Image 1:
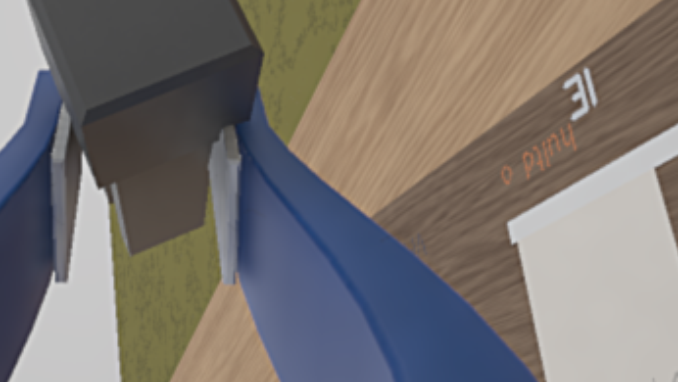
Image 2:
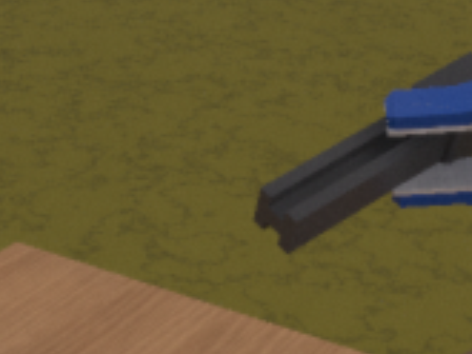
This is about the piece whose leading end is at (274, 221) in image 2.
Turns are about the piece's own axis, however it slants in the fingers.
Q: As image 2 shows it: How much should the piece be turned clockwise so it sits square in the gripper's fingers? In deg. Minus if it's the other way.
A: -23
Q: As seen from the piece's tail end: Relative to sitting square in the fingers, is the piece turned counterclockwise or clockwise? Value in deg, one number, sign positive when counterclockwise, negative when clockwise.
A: 23
